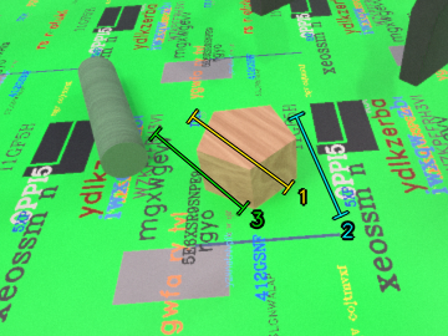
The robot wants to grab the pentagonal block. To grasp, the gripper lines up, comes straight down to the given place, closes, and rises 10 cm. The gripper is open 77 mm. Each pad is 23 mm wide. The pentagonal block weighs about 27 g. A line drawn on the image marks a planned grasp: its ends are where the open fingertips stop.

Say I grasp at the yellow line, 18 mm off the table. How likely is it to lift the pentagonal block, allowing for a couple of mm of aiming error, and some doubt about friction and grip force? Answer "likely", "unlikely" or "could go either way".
likely
